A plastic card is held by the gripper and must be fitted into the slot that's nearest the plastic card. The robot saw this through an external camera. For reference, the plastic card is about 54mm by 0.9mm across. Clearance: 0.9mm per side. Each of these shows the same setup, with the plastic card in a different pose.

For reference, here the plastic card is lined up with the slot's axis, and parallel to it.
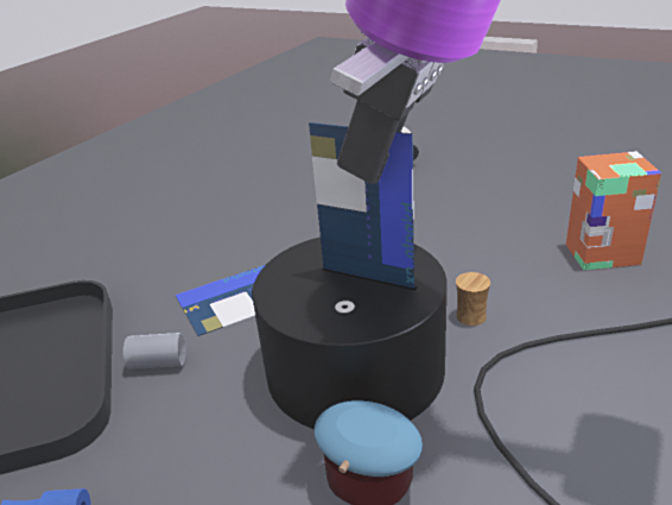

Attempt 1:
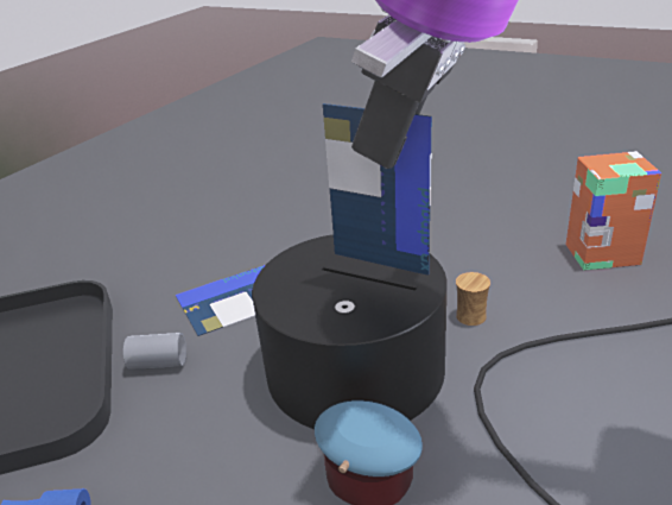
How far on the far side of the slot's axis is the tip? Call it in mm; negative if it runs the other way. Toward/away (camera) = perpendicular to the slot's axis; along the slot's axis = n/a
-3.5
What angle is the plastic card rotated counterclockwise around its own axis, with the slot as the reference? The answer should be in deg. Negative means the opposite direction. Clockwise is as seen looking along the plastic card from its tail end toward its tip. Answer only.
0
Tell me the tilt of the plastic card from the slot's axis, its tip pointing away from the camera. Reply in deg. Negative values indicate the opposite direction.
2
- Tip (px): (380, 264)
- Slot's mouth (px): (367, 277)
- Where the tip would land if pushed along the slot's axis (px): (381, 280)
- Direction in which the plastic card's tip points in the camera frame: [0.08, 0.82, 0.57]

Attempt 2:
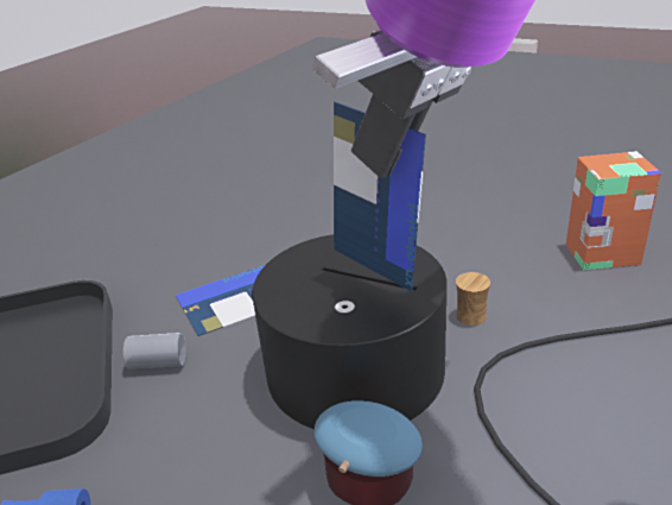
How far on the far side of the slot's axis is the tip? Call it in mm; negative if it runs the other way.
-5.5
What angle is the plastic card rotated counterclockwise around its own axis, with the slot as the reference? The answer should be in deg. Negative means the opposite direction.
-17
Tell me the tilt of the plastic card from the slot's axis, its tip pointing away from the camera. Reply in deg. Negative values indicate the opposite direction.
3
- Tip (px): (371, 269)
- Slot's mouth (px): (367, 277)
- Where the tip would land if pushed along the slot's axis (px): (372, 283)
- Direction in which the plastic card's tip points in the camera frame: [0.01, 0.81, 0.59]

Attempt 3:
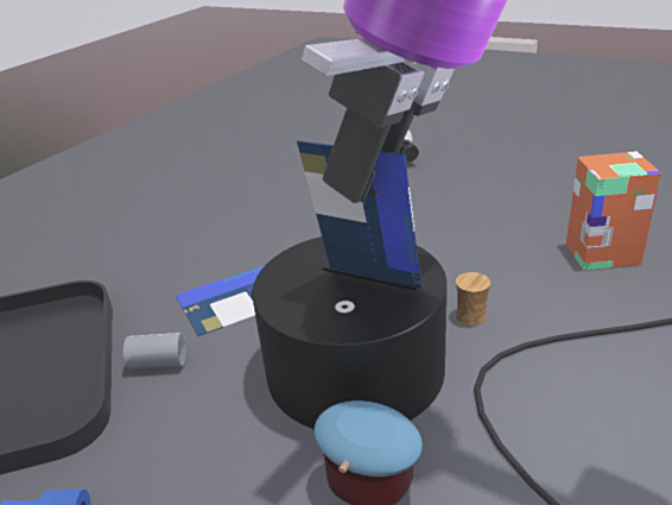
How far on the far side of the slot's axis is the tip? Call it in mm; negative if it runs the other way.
-2.4
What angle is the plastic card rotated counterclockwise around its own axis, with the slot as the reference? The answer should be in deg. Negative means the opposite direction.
-1
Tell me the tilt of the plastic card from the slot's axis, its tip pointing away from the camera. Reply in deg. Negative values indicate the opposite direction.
12
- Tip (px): (374, 277)
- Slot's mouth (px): (367, 277)
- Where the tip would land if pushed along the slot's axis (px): (374, 280)
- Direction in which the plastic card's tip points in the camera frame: [0.19, 0.70, 0.69]

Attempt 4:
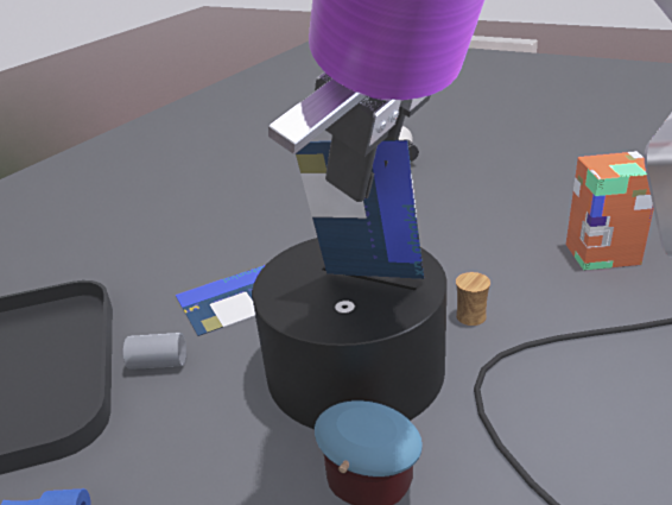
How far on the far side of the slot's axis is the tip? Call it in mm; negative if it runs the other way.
-1.8
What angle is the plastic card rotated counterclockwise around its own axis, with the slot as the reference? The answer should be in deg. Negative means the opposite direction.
11
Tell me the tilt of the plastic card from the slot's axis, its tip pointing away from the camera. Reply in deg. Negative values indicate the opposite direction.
10
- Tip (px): (374, 276)
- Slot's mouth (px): (367, 277)
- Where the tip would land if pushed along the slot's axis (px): (374, 279)
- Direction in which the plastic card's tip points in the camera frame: [0.19, 0.73, 0.66]
